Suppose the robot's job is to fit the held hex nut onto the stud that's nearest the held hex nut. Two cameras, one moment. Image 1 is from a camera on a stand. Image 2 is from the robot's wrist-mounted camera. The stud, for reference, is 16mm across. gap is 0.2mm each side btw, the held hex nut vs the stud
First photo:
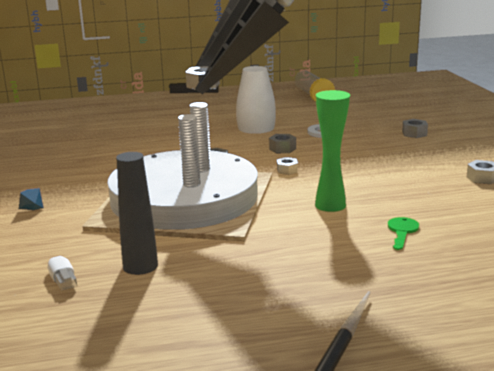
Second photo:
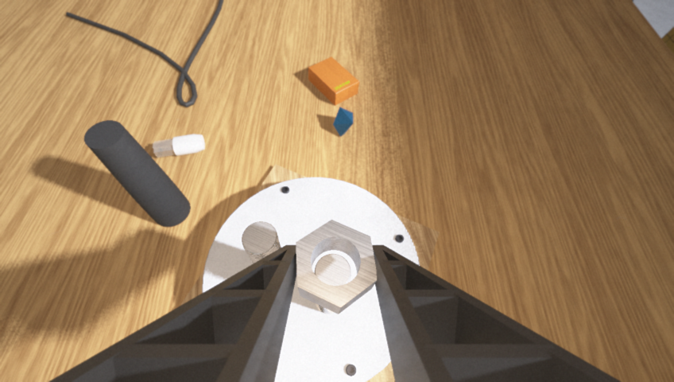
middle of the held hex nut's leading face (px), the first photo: (203, 85)
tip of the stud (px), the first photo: (198, 105)
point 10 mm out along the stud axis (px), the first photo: (197, 93)
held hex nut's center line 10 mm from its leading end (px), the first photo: (202, 74)
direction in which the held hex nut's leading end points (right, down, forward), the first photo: [0.03, 0.92, 0.39]
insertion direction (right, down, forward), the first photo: [0.03, 0.92, 0.39]
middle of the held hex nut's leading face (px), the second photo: (334, 271)
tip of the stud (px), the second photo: (332, 270)
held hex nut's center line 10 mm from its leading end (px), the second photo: (335, 263)
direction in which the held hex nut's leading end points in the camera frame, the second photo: [-0.05, 0.50, 0.86]
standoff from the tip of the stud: 16.7 mm
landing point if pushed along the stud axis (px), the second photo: (332, 283)
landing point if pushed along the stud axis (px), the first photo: (204, 104)
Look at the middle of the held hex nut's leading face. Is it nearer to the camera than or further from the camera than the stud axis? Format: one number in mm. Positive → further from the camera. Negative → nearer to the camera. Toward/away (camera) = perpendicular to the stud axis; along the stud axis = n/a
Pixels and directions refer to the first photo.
0.5
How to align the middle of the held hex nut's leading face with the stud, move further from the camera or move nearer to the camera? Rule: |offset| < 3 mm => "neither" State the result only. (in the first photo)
neither
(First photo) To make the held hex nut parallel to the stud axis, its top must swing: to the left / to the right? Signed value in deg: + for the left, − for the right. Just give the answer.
0
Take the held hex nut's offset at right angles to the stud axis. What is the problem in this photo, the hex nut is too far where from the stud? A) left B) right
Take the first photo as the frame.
B
